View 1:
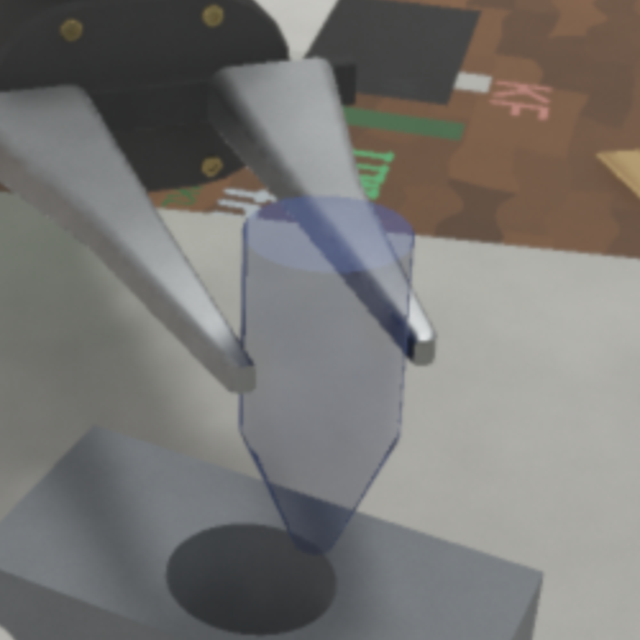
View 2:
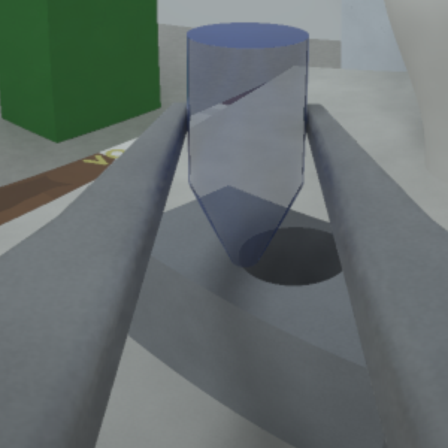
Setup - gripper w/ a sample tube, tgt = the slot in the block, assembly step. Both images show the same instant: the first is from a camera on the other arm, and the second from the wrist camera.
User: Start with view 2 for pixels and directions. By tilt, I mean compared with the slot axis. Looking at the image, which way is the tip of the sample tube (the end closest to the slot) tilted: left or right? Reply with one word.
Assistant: left
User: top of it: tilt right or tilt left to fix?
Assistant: left
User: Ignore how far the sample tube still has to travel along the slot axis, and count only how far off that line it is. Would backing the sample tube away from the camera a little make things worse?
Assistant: No
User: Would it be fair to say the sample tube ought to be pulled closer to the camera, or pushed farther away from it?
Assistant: pushed
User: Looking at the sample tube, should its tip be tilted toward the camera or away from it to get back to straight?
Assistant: toward
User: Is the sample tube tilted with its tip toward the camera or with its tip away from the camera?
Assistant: It's tilted 2° with its tip away from the camera.
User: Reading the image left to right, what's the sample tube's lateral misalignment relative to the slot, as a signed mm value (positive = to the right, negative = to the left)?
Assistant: -13.5 mm
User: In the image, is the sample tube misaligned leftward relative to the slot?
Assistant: Yes
